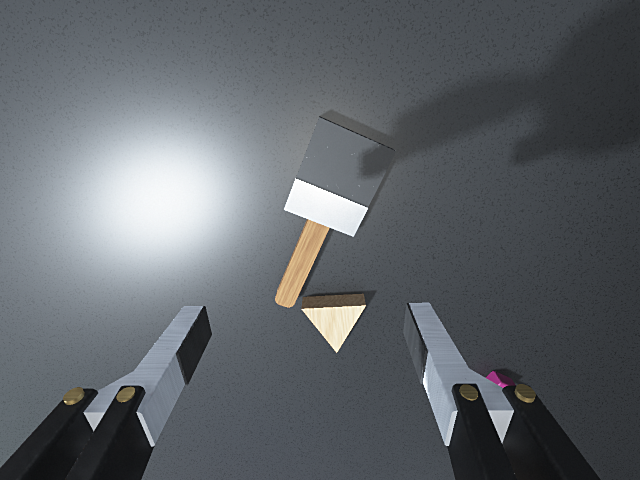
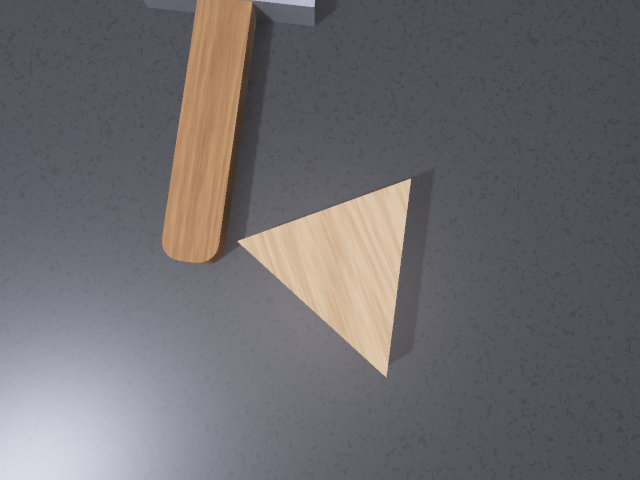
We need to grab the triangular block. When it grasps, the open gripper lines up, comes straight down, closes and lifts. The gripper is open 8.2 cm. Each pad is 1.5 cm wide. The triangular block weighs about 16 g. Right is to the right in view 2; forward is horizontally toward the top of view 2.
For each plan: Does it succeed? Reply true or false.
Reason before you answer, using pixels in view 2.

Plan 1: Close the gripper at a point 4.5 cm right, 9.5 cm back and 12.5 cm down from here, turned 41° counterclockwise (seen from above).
Open fingertips: (282, 390) and (416, 171)
Their height above the table: 0.7 cm
Way in: clear.
The fingers overlap it by 1.1 cm from their tips.
Width at the pads: 5.2 cm
Once gripped, the pads press on it about 5° from head-on.
Weight: about 16 g
Center of mass: (343, 266), 0.9 cm horizontally from the middle of where it's gripped
The pads can hold that.
Answer: true
